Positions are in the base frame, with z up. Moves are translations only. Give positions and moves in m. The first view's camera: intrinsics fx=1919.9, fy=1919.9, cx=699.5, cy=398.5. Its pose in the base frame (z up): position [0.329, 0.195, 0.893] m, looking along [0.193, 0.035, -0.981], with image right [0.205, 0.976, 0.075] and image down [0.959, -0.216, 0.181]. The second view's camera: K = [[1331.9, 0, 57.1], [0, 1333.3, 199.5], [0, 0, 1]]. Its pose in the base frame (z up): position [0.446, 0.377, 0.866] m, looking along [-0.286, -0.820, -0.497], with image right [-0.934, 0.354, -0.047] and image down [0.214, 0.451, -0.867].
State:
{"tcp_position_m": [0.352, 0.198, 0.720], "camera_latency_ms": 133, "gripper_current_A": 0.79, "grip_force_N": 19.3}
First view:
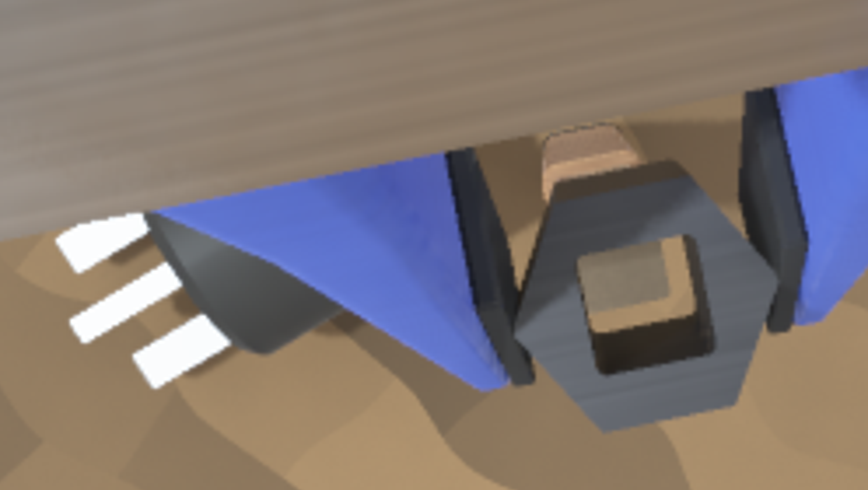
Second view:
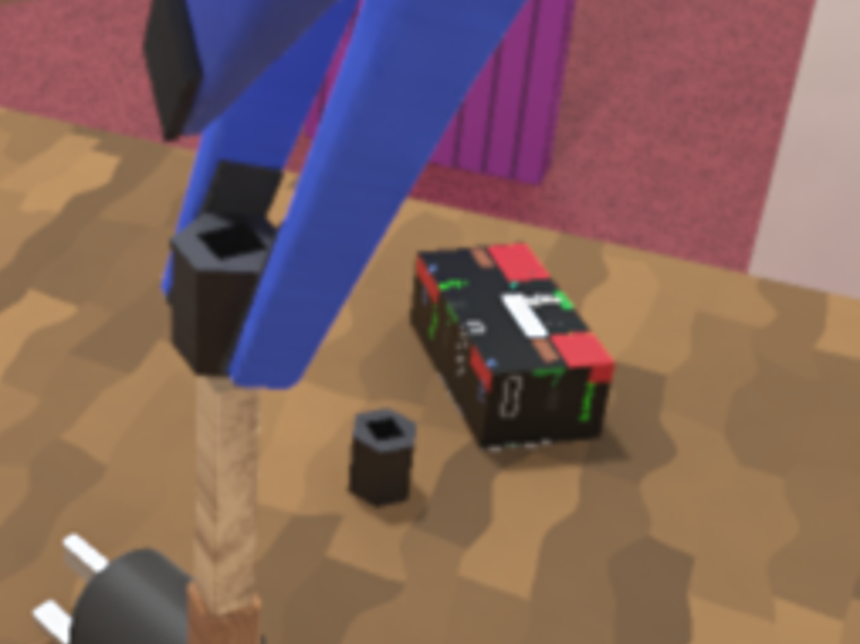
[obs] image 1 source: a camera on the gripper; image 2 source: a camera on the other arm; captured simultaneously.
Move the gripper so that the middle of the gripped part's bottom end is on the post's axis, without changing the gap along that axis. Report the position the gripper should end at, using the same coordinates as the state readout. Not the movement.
[0.351, 0.196, 0.720]
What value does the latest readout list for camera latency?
133 ms
